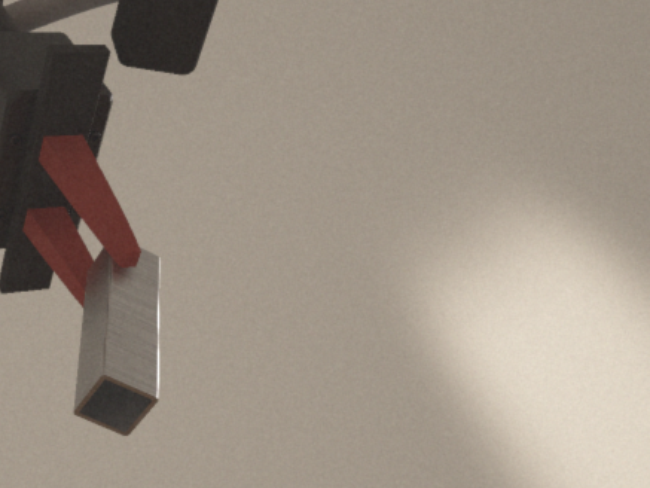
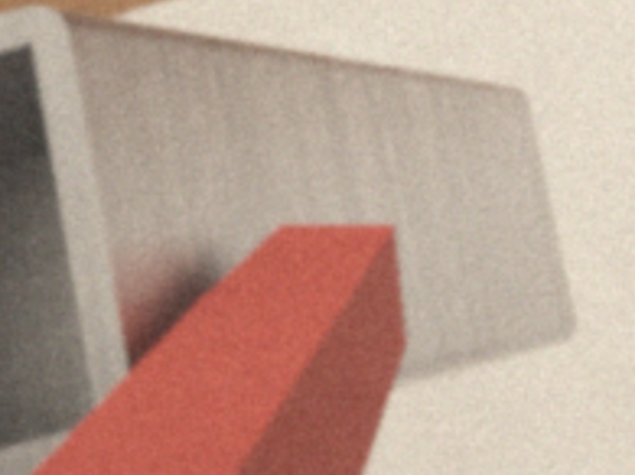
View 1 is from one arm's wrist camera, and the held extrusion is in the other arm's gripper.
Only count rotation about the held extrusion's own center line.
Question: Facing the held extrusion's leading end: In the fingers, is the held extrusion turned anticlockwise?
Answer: no
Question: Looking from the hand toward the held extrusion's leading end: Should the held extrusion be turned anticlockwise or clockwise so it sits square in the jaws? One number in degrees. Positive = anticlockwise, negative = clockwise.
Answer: -16
